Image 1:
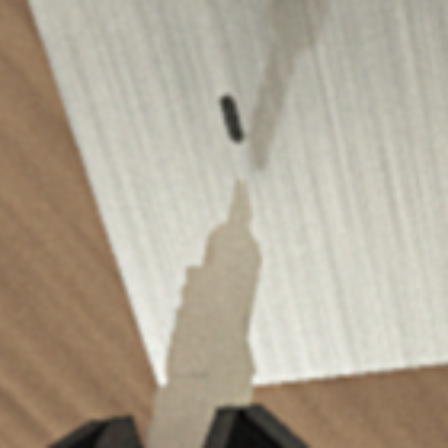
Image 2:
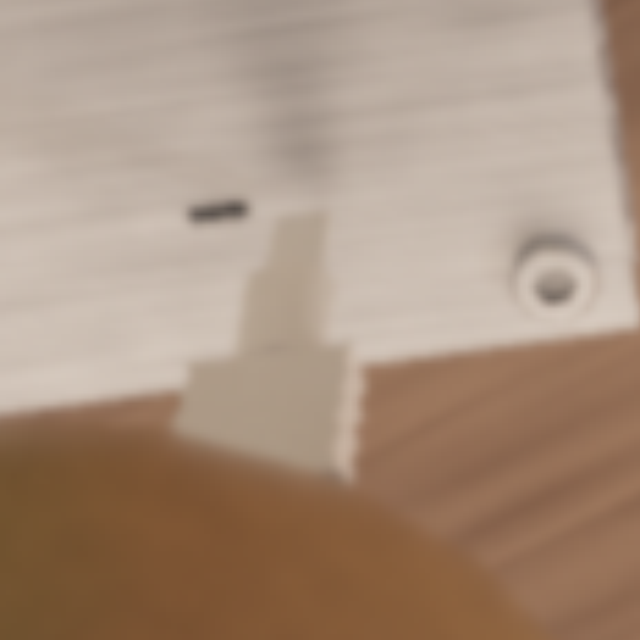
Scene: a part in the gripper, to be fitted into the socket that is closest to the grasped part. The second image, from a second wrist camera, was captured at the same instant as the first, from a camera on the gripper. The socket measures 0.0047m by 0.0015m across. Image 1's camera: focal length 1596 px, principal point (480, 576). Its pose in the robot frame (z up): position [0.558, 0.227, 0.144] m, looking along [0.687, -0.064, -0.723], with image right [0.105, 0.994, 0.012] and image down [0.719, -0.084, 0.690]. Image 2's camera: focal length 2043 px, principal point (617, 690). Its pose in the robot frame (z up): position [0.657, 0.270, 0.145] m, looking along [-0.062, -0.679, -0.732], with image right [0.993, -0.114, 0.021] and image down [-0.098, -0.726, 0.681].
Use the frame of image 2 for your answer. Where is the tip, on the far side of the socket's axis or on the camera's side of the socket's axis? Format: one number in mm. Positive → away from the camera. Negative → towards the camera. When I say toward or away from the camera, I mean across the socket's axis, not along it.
-2.5

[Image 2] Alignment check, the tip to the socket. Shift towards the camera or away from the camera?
Away

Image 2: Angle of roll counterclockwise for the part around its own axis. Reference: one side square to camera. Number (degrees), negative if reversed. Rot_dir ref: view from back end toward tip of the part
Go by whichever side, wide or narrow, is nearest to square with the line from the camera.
22

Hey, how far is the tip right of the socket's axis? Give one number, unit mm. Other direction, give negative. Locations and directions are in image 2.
5.9

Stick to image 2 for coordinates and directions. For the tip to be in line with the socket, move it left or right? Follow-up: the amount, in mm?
Left, 5.9 mm
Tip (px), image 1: (244, 197)
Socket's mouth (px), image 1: (231, 119)
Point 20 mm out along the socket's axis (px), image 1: (206, 242)
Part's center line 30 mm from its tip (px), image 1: (206, 404)
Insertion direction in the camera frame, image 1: [-0.01, -0.69, 0.72]
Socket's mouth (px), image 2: (217, 212)
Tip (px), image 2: (303, 219)
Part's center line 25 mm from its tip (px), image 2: (265, 431)
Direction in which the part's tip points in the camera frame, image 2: [-0.02, -0.68, 0.73]
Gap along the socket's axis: 2.3 mm
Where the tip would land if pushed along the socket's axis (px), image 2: (306, 202)
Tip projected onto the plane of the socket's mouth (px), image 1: (246, 184)
